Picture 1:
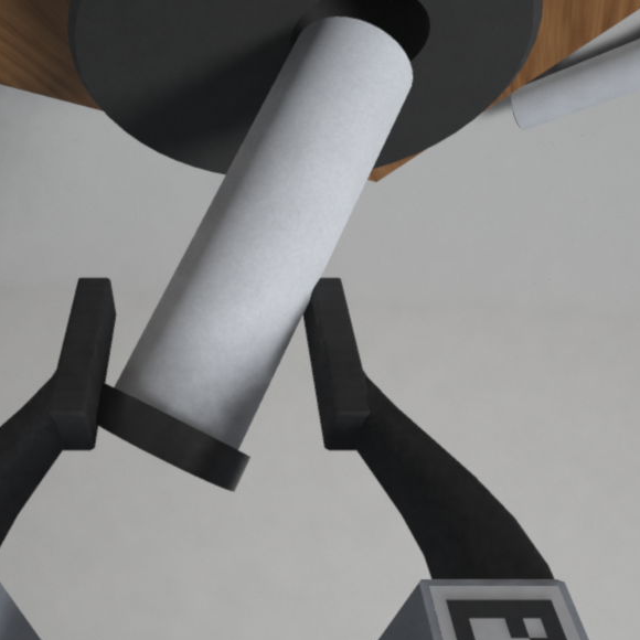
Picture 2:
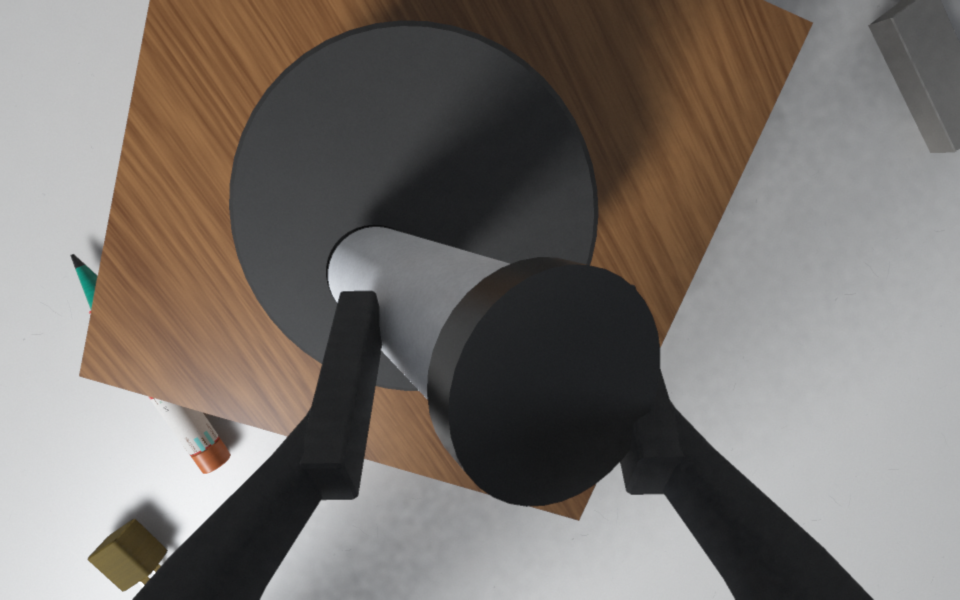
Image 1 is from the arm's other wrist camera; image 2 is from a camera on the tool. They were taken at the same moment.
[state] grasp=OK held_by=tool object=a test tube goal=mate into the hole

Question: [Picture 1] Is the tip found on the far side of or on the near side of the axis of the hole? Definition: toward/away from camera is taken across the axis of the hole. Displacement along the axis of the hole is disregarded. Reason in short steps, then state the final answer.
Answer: Picture 1: tip at [353, 63], hole at [358, 40]
Picture 2: tip at [375, 274], hole at [376, 274]
Let g be the gap along the axis, d the offset away from picture 1's camera, and s the offset to the right in picture 1
s ≈ -0.9 mm
In picture 1 it looks 4.5 mm out along the axis: 0.78 g + 0.63 d = 4.5
In picture 2 it looks -0.3 mm across the axis (right is positive): -0.79 d - 0.61 s = -0.3
Solving: g = 4.9 mm, d = 1.1 mm
Answer: Far side
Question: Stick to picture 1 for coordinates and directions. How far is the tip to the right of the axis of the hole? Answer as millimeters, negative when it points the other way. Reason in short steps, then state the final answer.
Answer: Tip at [353, 63], hole at [358, 40]
Gap along the axis ≈ 4.9 mm
Pushed straight in, it lands at [353, 44]
Its miss has a component of 4.3 px left
Scale that way ≈ 4.72 px/mm
Offset = 4.3 / 4.72 = 0.9 mm
Answer: -0.9
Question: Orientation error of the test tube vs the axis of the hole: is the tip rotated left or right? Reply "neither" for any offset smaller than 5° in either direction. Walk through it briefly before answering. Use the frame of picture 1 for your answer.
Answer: Tip at [353, 63]
50 mm back along its center line: [256, 259]
If it were straight, that would be at [354, 281]
The difference has a component of 96.6 px left
At about 4.98 px/mm, that's 96.6 / 4.98 = 19.4 mm
Its rear end leans asin(19.4 / 50) = 23° that way, so its tip points right
Answer: Right
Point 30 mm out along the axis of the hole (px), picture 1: [358, 165]
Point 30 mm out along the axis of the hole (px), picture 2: [357, 300]
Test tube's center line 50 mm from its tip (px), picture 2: [440, 313]
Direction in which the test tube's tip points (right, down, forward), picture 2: [-0.44, -0.20, 0.88]
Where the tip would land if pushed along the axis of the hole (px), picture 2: [378, 270]
